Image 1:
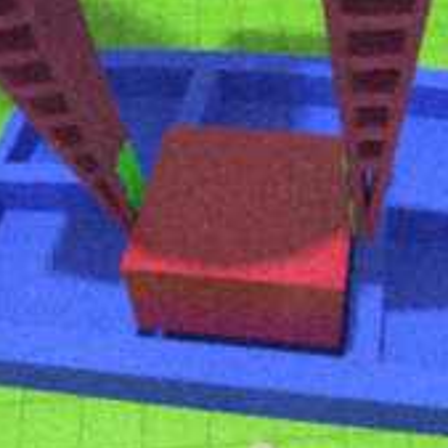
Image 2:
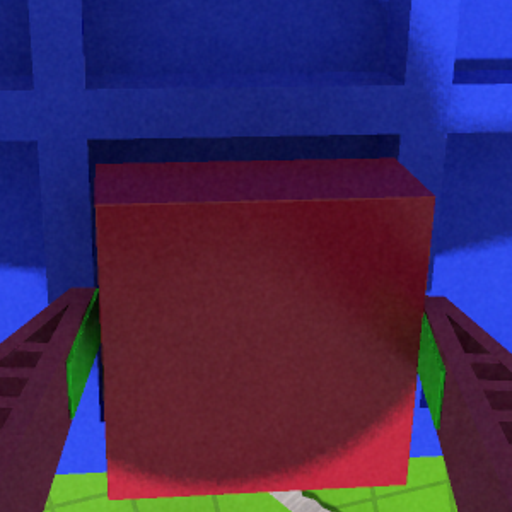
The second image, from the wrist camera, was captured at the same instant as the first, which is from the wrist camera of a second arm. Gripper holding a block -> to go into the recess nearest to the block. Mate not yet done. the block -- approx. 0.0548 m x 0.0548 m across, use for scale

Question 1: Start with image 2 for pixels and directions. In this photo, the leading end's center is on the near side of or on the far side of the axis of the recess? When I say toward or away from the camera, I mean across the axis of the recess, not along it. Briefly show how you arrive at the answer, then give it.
Image 2: leading end at x=244, y=300, recess at x=243, y=284
Image 1: leading end at x=251, y=258, recess at x=254, y=264
Let g be the gap along the axis, d the offset away from image 2's camera, and s the offset to the right in image 2
s ≈ -0.9 mm
In image 2 it looks 2.9 mm out along the axis: 0.38 g + 0.93 d + 0.01 s = 2.9
In image 1 it looks 1.9 mm out along the axis: 0.64 g - 0.76 d + 0.11 s = 1.9
Solving: g = 4.6 mm, d = 1.2 mm
So: Far side
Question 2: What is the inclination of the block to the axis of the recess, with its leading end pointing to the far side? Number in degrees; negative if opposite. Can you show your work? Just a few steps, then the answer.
If it were straight, the block would be seen about 23° from end-on
It's seen about 23° from end-on
Its back end leans 23 - 23 = 0°
So: 0
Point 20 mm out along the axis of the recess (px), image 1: x=251, y=218
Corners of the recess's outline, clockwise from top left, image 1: x=178, y=188, x=359, y=203, x=345, y=358, x=135, y=336
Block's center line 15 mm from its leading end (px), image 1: x=248, y=223
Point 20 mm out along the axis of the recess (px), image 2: x=257, y=324
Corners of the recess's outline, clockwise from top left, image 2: x=87, y=139, x=400, y=133, x=377, y=409, x=100, y=422
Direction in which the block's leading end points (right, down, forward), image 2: [-0.10, -0.42, 0.90]
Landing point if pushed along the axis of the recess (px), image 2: x=240, y=291
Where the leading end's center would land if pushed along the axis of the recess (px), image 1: x=251, y=268
